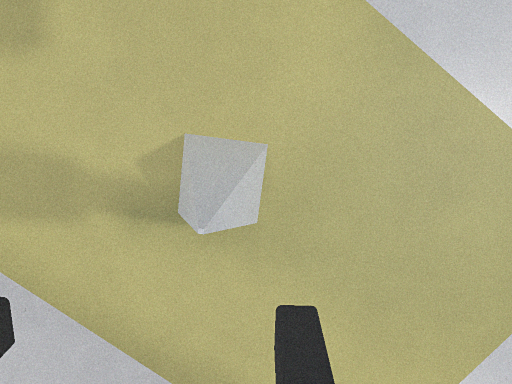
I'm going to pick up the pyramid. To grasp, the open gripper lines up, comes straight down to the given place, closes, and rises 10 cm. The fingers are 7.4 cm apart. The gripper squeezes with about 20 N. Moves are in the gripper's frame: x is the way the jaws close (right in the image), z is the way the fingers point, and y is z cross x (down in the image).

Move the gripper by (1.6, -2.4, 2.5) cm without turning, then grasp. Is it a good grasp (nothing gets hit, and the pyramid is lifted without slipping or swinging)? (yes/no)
yes
